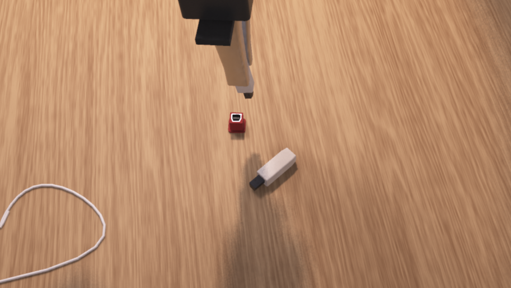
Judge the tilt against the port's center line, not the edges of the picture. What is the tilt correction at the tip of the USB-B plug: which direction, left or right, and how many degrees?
Left, 9.7°
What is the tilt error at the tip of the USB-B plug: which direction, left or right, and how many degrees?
Right, 9.7°
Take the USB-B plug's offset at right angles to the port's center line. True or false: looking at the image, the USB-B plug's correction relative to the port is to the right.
False
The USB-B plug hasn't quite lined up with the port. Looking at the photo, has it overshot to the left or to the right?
It has overshot to the right.
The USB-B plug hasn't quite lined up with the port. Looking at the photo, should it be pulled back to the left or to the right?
It should be pulled back to the left.
